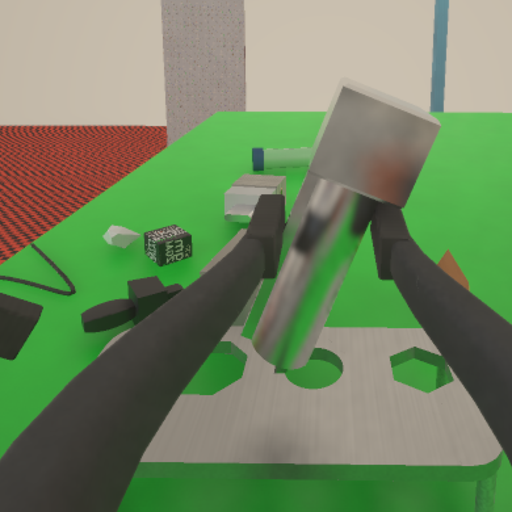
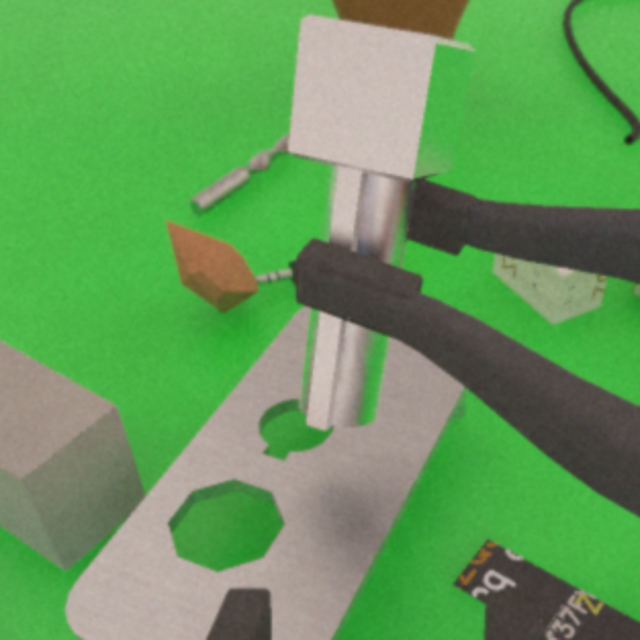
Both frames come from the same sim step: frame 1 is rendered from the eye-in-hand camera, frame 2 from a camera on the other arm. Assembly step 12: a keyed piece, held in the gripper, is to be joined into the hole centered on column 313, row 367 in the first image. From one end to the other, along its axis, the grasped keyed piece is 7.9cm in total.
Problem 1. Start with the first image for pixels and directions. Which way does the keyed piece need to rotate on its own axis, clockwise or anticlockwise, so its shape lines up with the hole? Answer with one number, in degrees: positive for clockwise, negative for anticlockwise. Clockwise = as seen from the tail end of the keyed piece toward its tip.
0
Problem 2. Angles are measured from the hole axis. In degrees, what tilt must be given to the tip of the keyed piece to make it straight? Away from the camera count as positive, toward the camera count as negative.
-2°
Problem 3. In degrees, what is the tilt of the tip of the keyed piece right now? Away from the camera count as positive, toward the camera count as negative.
+2°
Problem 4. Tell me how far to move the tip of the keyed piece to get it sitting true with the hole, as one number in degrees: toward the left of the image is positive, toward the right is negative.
-21°
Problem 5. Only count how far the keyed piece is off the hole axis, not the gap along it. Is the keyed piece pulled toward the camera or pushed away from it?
pulled
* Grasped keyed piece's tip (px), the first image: (280, 344)
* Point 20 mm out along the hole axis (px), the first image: (313, 312)
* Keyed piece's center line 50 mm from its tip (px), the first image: (346, 192)
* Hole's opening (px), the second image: (296, 424)
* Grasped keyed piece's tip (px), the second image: (338, 409)
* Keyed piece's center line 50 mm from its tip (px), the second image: (370, 189)
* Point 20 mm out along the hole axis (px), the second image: (290, 367)
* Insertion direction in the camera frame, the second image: [-0.01, 0.68, 0.74]
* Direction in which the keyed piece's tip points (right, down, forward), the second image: [-0.15, 0.88, 0.46]
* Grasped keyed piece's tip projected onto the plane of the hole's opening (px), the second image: (340, 467)
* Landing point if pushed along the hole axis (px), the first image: (281, 406)
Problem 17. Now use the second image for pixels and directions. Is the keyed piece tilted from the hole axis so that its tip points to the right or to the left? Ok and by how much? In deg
Left, 10°
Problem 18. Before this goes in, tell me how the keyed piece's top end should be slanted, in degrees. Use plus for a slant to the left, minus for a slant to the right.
+10°
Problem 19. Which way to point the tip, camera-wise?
Away from the camera.
